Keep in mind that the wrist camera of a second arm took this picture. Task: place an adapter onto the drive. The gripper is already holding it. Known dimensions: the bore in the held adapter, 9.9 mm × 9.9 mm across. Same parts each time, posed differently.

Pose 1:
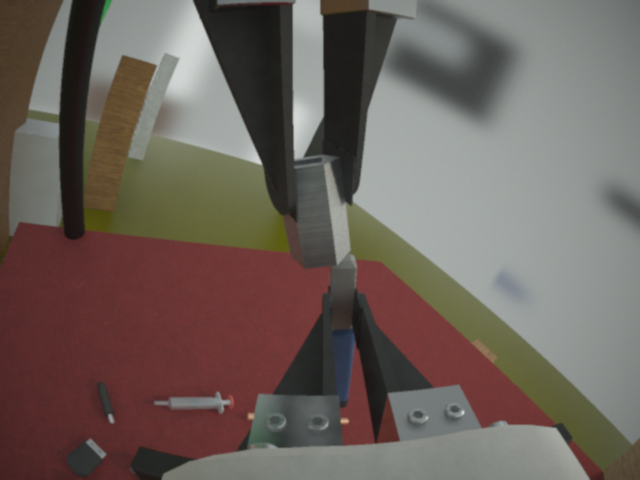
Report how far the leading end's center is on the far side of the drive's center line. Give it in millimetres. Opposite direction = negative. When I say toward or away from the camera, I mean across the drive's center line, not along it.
-3.8
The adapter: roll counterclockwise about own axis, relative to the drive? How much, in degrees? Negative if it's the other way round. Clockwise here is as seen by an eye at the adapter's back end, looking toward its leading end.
0
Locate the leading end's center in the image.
(320, 254)
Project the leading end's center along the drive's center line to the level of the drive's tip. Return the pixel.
(320, 261)

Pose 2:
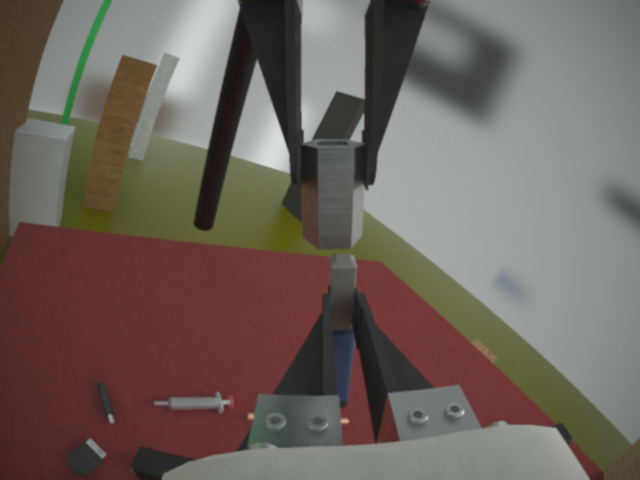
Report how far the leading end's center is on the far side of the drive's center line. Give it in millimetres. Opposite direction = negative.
-0.5
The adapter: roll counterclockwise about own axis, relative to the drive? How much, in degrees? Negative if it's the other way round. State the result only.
3
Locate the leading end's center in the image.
(332, 237)
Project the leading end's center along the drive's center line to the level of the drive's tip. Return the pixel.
(332, 257)

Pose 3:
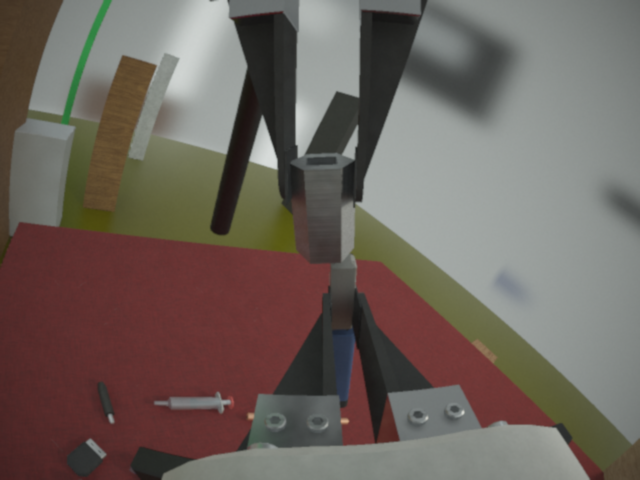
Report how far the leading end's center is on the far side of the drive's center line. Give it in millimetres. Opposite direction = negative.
0.4
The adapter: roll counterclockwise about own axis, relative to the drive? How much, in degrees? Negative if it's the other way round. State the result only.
0
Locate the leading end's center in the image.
(325, 249)
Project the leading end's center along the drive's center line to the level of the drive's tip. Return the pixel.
(325, 256)

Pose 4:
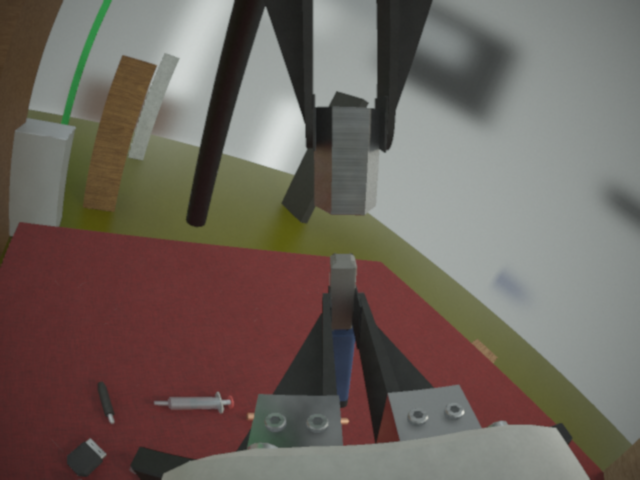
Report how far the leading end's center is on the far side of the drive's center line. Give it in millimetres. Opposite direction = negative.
0.0
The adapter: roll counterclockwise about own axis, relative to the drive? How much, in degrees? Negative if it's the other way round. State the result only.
0
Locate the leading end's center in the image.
(345, 206)
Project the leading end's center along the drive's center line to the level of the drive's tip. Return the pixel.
(343, 257)

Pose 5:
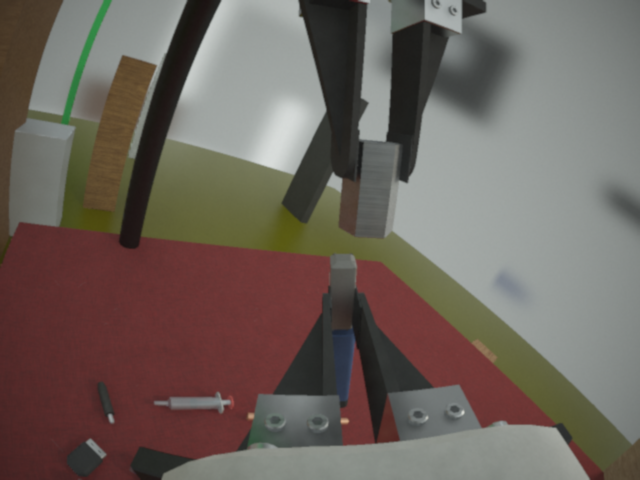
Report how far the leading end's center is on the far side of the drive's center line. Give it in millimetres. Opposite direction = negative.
8.7
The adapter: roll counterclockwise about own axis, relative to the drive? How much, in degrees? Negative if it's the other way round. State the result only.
0
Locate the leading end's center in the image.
(365, 229)
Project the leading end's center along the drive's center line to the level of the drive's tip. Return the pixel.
(364, 248)

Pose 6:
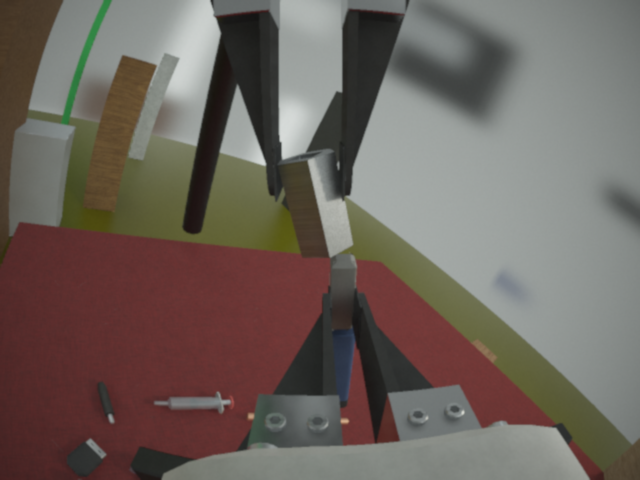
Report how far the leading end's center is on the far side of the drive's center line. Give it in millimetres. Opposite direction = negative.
0.6
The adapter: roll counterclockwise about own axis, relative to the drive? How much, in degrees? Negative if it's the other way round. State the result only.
-23
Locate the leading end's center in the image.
(325, 245)
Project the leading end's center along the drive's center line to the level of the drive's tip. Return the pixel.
(325, 255)

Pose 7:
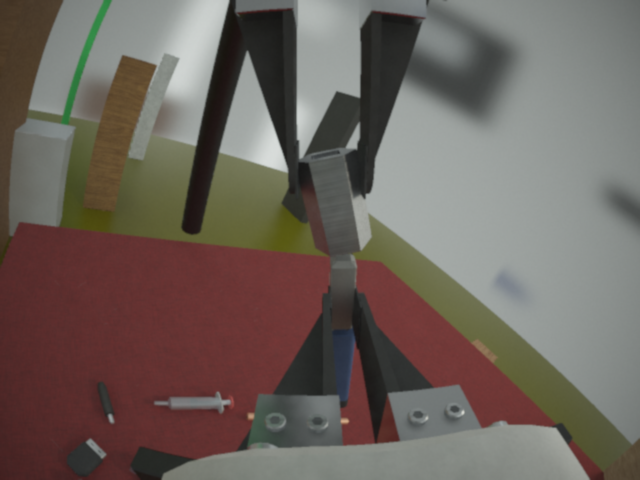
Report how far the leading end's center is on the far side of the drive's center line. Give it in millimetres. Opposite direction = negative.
2.4
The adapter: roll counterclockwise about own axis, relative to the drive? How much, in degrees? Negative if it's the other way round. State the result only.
0
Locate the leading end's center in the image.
(343, 243)
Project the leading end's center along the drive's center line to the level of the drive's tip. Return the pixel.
(343, 254)

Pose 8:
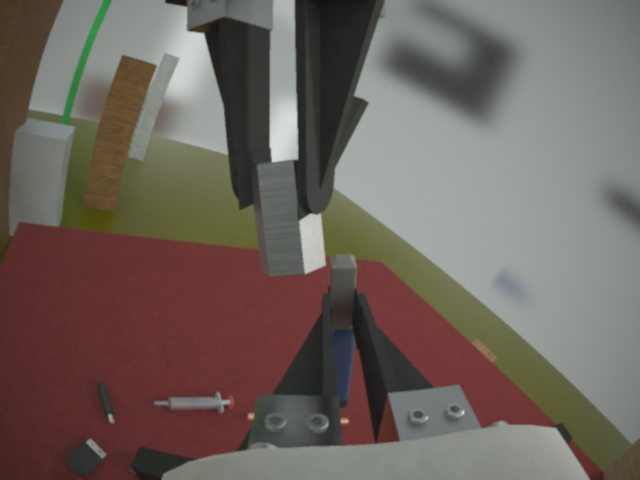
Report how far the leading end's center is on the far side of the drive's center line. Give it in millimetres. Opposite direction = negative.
-14.0
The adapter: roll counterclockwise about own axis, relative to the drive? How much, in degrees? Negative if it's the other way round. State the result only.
-5
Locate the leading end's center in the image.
(292, 268)
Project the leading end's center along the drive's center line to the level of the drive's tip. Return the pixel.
(293, 276)
